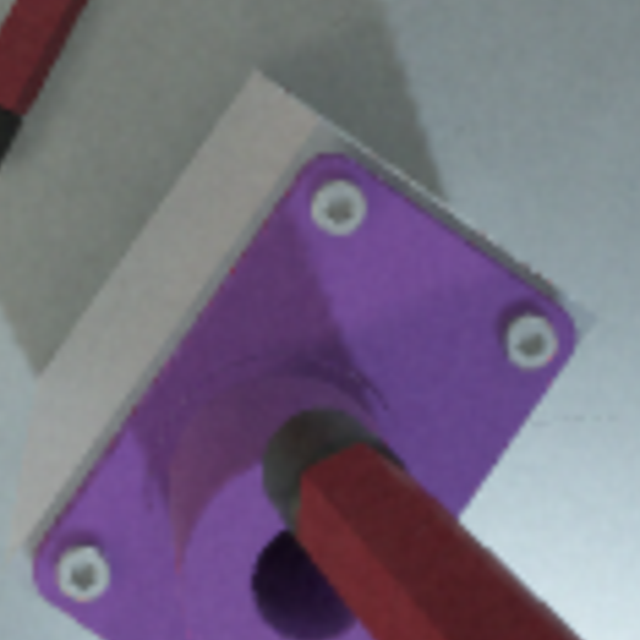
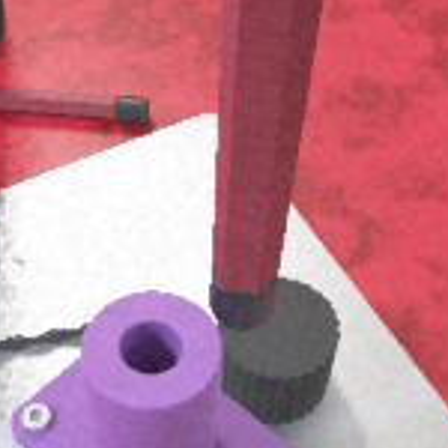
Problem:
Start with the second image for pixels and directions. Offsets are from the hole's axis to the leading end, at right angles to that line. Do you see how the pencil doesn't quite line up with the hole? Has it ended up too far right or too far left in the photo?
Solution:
It's ended up too far right.
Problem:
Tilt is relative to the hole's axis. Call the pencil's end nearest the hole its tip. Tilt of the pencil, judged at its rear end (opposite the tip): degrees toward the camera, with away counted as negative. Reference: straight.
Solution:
7°
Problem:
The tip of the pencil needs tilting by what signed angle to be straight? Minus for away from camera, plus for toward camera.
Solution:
+7°
